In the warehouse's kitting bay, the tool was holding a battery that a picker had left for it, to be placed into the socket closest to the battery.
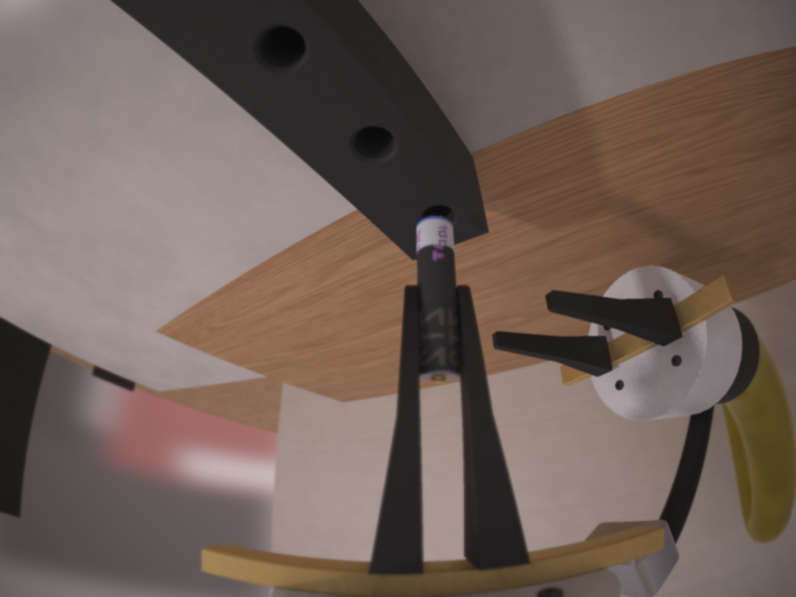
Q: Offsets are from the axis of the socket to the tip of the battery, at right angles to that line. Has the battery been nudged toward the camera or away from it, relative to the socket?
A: Toward it
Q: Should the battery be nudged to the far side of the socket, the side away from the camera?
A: Yes
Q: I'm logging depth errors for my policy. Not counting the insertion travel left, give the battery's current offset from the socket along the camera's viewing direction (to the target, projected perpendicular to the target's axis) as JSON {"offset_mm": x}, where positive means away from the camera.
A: {"offset_mm": -7.7}
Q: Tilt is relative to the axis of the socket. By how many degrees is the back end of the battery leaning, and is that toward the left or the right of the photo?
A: 1.9°, toward the left.
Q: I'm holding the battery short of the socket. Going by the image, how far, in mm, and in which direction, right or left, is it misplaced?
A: 1.5 mm, left
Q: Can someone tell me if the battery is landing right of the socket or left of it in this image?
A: It's landing left of it.
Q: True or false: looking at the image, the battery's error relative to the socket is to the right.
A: False
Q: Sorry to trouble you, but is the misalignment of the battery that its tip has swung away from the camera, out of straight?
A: No
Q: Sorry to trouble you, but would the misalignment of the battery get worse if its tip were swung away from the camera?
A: No
